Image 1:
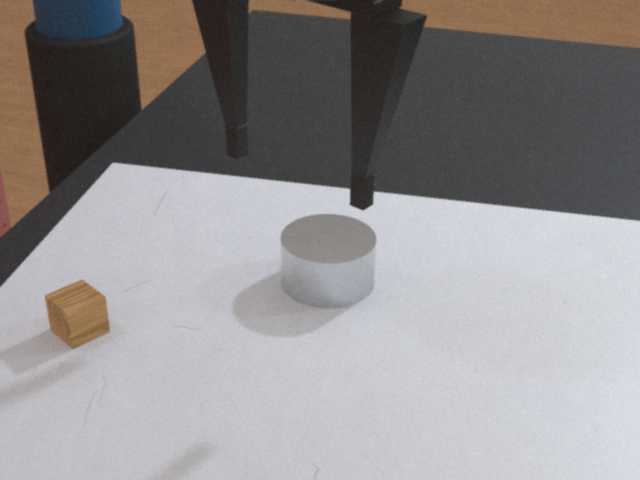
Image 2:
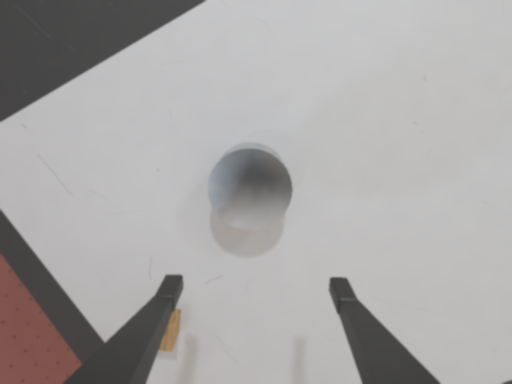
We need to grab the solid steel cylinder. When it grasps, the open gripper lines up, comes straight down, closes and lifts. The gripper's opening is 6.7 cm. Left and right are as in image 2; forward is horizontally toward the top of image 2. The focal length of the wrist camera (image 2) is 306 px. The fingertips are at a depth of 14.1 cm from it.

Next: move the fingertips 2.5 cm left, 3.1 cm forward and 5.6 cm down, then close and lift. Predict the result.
A finger hits the solid steel cylinder on the way in.

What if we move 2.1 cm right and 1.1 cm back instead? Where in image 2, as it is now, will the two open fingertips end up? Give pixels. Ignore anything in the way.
(230, 303) and (372, 305)

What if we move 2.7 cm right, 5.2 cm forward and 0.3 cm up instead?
(239, 174) and (406, 177)

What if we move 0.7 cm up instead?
(179, 290) and (332, 293)

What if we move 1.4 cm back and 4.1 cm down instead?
(201, 263) and (312, 265)

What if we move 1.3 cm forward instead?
(181, 257) and (330, 259)

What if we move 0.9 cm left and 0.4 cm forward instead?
(162, 273) and (308, 276)

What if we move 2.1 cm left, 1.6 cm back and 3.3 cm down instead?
(162, 273) and (277, 275)

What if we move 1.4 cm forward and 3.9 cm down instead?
(198, 221) and (315, 223)
